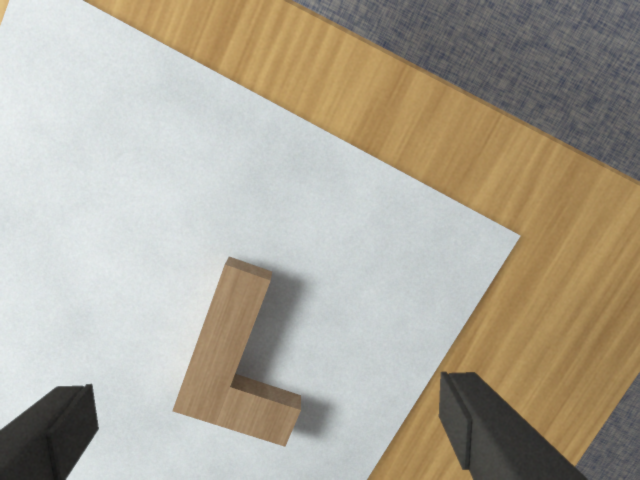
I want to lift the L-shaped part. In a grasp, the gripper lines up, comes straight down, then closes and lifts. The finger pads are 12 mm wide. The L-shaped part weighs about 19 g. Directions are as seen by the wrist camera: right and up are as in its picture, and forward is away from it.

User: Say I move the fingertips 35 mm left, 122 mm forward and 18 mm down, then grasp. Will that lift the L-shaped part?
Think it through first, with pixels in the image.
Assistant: Open fingertips: (135, 359) and (305, 353)
Their height above the table: 5 mm
Way in: clear.
The fingers overlap it by 8 mm from their tips.
Width at the pads: 27 mm
Once gripped, the pads press on it about 5° from head-on.
Weight: about 19 g
Center of mass: (234, 363), 8 mm horizontally from the middle of where it's gripped
The pads can hold that.
Answer: Yes.

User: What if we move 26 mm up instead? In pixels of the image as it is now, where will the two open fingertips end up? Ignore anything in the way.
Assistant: (96, 294) and (439, 284)

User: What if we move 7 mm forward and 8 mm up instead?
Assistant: (108, 365) and (432, 354)

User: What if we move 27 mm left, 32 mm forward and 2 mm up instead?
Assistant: (54, 365) and (325, 356)
